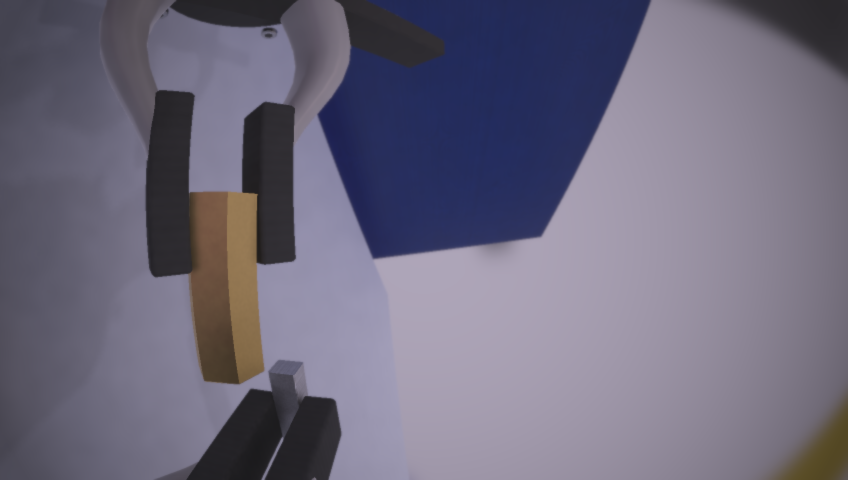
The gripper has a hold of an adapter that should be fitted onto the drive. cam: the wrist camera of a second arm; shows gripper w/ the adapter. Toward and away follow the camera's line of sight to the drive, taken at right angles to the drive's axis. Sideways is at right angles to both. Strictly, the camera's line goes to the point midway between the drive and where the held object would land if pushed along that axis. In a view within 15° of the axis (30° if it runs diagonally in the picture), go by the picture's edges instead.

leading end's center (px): [230, 369]
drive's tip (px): [285, 367]
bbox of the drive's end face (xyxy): [267, 359, 303, 375]
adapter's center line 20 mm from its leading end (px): [221, 273]
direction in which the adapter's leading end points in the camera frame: [-0.03, 1.00, 0.06]
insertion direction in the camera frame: [0.00, 0.99, 0.12]
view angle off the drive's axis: 63°
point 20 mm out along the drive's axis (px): [275, 278]
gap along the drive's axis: 2 mm
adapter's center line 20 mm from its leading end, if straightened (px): [215, 274]
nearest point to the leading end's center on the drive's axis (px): [284, 358]
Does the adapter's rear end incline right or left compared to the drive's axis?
right
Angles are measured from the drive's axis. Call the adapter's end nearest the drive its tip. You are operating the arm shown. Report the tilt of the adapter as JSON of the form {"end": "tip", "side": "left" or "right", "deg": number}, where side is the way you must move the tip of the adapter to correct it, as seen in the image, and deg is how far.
{"end": "tip", "side": "right", "deg": 3}
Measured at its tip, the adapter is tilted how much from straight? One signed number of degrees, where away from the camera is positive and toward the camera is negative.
-2°
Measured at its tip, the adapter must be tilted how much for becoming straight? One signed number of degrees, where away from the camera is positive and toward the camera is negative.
+2°
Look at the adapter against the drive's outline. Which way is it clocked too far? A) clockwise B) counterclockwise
A
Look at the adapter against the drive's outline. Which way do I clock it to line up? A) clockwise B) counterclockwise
B
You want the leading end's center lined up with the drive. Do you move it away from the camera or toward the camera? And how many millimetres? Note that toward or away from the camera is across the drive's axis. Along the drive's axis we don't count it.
away, 2 mm
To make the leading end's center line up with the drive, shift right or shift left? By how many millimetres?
right, 12 mm
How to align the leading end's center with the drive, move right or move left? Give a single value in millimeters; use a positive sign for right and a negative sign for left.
+12
